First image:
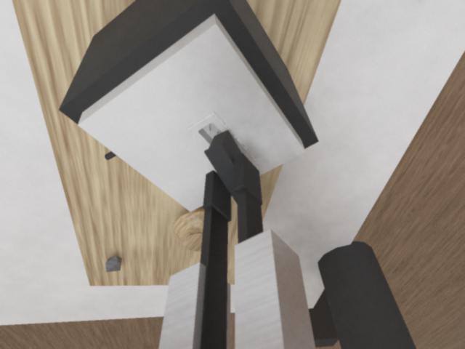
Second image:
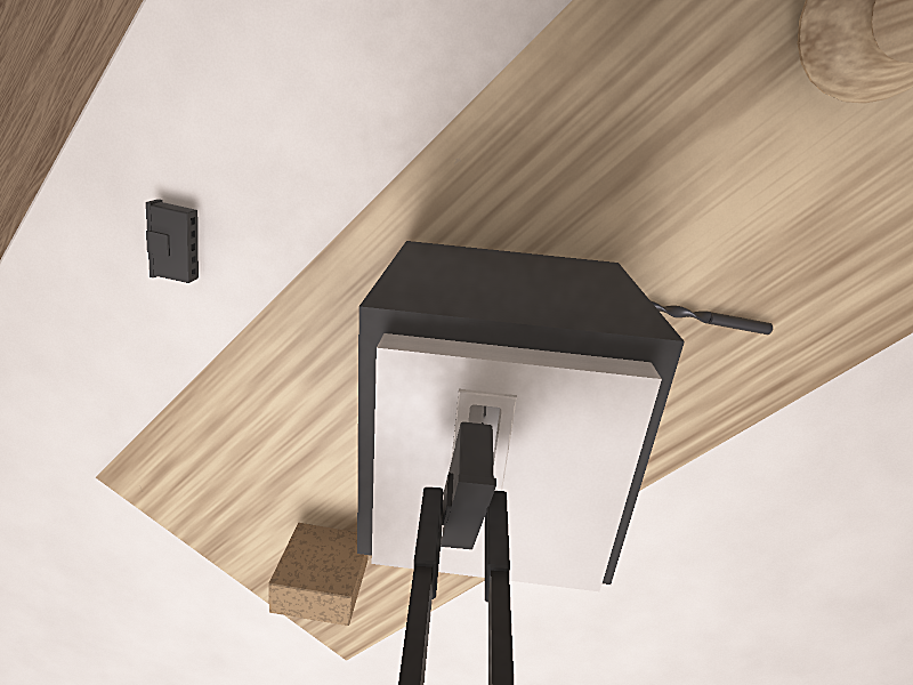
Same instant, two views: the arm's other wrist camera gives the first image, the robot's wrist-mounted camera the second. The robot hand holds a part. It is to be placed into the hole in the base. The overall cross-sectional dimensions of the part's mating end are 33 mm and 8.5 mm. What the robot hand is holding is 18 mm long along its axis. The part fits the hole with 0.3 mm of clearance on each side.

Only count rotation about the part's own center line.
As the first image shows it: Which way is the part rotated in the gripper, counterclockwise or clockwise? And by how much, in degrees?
Clockwise, 7 degrees
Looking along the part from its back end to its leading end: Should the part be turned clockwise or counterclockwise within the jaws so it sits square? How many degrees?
Counterclockwise, 7 degrees
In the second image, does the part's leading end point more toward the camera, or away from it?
Away
